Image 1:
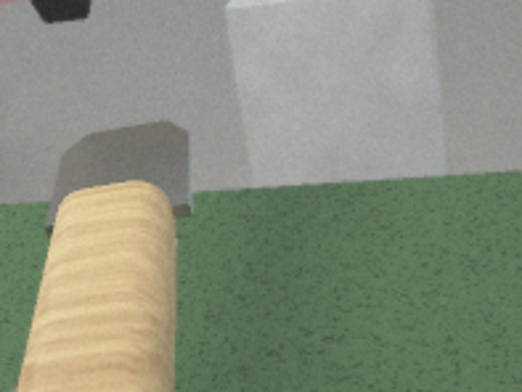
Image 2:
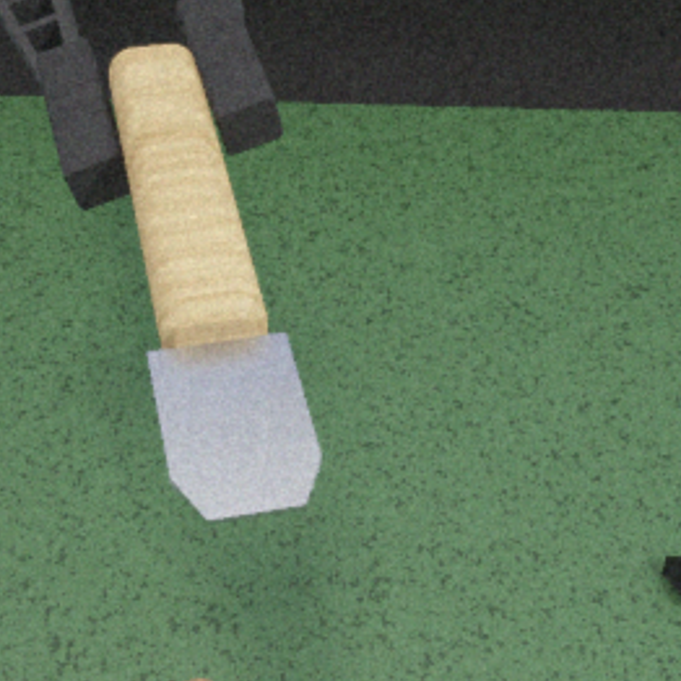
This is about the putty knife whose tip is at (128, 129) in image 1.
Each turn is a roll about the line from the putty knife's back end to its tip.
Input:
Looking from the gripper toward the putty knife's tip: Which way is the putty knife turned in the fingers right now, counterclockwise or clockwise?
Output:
counterclockwise
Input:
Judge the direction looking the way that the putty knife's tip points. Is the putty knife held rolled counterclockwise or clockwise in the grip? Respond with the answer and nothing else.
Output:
counterclockwise
